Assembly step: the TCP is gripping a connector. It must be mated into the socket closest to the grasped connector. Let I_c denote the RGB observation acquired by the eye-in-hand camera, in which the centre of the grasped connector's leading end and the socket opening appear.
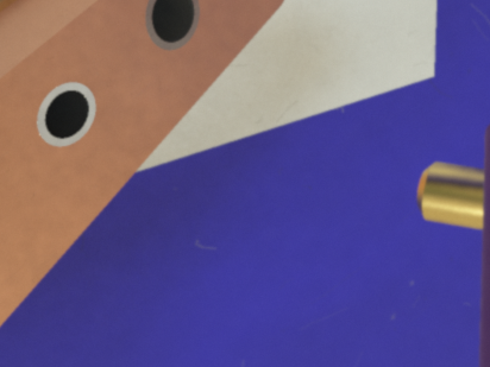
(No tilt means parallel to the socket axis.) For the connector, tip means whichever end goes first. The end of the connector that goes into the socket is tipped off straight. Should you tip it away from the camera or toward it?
away

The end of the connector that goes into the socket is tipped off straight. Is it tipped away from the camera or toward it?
toward

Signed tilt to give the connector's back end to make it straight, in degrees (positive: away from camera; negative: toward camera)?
-3°

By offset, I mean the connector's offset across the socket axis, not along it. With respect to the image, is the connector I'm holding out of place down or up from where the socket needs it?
down

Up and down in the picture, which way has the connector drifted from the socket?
Down

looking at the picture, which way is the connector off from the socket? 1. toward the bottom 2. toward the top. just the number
1

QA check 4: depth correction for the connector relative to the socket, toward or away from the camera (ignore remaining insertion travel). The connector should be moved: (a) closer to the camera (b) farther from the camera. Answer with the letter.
b
